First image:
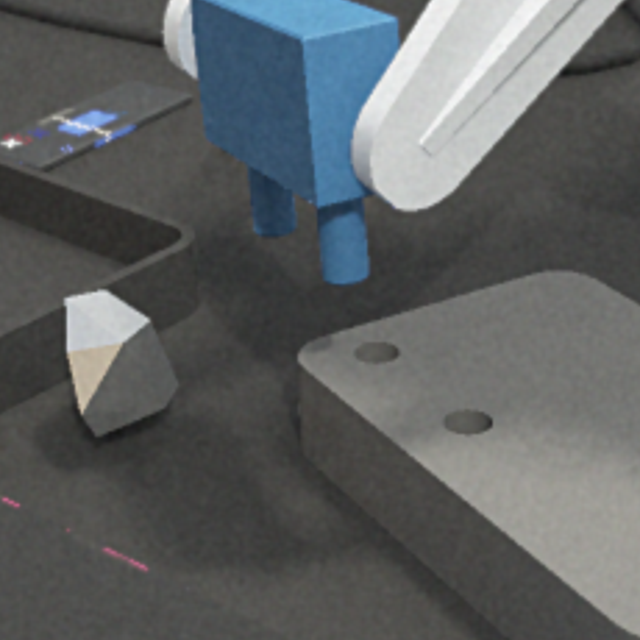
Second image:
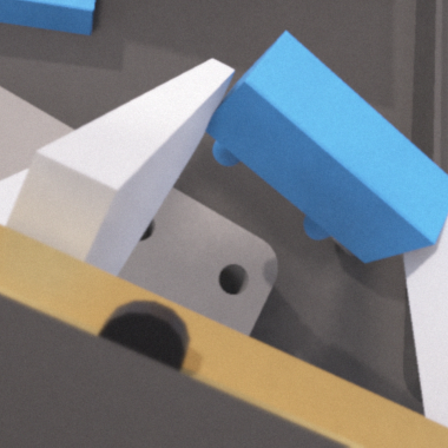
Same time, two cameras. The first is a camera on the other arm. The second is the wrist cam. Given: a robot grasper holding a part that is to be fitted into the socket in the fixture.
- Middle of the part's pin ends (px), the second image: [271, 189]
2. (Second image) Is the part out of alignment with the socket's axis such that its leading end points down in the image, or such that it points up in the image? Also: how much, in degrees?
Up, 2 deg
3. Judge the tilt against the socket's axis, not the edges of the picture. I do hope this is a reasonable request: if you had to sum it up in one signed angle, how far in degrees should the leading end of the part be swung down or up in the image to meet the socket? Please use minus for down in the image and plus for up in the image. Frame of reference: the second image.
-2°
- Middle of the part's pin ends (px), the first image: [309, 254]
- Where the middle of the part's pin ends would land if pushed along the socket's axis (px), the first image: [312, 390]
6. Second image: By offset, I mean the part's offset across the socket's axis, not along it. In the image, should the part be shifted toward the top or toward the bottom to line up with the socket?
Toward the bottom
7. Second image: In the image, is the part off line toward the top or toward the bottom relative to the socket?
Toward the top
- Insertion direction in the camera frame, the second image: [-0.38, 0.39, 0.84]
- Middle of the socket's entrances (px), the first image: [420, 386]
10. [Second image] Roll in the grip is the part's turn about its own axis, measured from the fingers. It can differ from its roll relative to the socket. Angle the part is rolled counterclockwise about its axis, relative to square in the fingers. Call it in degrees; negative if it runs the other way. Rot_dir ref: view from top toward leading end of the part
-10
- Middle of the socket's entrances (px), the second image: [187, 252]
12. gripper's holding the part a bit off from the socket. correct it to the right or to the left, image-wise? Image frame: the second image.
to the left
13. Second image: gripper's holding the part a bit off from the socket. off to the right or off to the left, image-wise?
to the right
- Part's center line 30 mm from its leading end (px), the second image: [342, 148]
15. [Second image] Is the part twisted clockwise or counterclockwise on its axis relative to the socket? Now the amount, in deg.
Clockwise, 6 deg
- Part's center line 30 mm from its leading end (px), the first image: [289, 50]
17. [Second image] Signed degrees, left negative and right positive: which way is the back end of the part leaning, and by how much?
+7°
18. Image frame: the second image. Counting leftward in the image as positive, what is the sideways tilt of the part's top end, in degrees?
-7°
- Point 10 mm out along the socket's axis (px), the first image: [421, 328]
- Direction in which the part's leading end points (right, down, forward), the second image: [-0.49, 0.33, 0.81]
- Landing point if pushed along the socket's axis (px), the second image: [243, 217]
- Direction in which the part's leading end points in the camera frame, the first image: [0.13, 0.87, 0.48]
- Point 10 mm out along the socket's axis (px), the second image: [195, 243]
